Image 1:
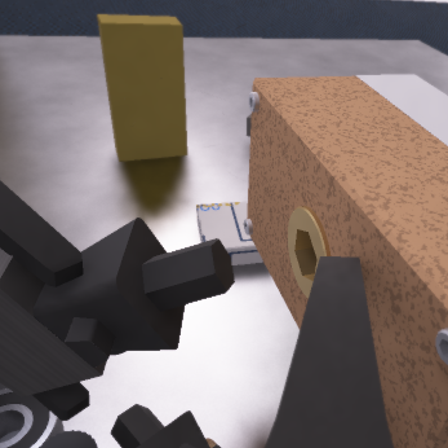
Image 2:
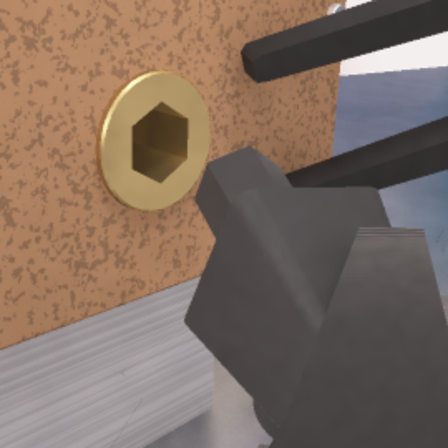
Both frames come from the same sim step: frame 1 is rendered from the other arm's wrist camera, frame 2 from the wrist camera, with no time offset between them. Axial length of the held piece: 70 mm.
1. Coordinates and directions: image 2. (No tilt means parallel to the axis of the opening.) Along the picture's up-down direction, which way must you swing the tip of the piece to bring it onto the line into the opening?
Downward

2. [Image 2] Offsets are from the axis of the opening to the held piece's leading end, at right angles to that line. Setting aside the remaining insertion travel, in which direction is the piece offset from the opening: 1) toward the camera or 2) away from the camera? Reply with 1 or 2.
1

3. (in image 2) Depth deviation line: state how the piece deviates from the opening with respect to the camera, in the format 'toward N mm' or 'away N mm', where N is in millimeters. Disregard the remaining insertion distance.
toward 2.9 mm

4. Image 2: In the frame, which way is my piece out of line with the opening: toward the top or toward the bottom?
bottom

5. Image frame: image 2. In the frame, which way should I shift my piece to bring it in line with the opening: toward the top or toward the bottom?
top

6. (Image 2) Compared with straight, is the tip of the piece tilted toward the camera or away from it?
The tip is tilted 11° away from the camera.

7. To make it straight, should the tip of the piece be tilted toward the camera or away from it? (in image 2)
The tip should be tilted 11° toward the camera.

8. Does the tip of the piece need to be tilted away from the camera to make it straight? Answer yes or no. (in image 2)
no
